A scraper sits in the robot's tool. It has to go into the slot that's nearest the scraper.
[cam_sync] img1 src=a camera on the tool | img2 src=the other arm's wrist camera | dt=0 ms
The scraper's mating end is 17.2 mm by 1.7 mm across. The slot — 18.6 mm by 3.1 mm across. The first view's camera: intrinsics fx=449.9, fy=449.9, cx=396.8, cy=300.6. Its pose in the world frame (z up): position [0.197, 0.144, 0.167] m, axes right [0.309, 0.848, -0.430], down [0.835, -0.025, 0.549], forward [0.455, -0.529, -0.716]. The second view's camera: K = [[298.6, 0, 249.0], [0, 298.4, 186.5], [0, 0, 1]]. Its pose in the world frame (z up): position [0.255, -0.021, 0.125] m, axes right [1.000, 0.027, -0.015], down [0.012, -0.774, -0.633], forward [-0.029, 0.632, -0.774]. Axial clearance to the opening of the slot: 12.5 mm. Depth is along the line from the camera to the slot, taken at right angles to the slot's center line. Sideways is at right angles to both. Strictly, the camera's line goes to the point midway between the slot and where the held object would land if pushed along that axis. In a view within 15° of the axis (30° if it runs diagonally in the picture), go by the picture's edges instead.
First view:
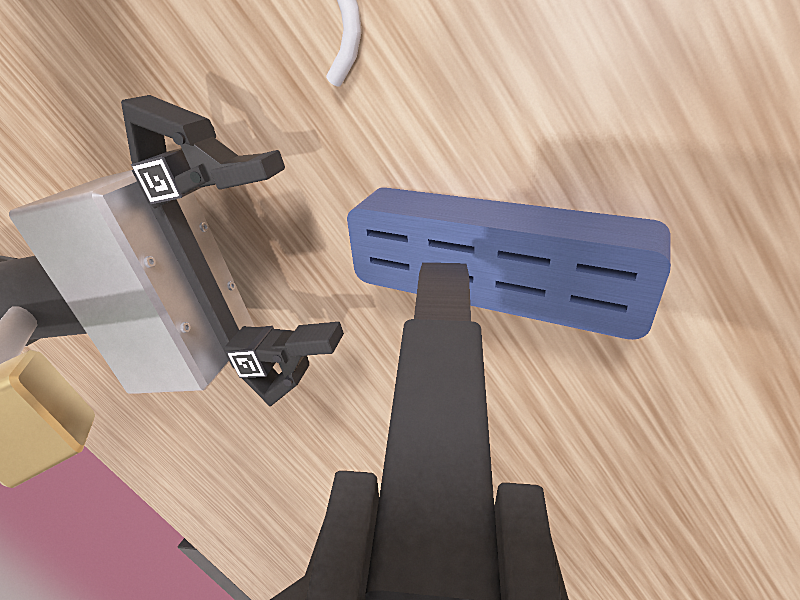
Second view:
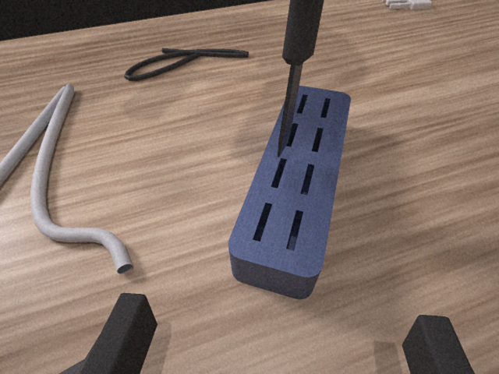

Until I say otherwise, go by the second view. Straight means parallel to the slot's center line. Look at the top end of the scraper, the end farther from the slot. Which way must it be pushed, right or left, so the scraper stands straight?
Left

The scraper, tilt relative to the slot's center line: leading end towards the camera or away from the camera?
Towards

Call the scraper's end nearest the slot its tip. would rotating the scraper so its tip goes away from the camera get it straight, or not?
yes

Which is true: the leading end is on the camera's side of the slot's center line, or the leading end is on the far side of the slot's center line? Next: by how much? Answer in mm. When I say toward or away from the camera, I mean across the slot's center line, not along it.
Far side, 2.0 mm

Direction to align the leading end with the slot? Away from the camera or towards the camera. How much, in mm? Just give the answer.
Towards, 2.0 mm
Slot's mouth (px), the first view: (450, 246)
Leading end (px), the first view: (444, 263)
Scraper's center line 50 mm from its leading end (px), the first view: (440, 360)
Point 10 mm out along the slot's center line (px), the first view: (441, 259)
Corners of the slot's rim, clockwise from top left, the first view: (428, 239), (474, 246), (474, 253), (428, 246)
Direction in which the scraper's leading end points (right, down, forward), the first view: [0.10, -0.59, 0.80]
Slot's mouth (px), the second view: (279, 172)
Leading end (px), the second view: (282, 149)
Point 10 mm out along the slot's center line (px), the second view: (280, 157)
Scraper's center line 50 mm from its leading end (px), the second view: (305, 16)
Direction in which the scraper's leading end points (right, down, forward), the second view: [-0.10, 0.84, 0.53]
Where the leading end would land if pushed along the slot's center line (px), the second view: (280, 169)
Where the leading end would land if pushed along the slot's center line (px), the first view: (455, 247)

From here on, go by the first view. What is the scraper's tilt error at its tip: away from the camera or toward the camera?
The tip is off by 10° away from the camera.

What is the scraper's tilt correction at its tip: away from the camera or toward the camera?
The tip needs 10° toward the camera.
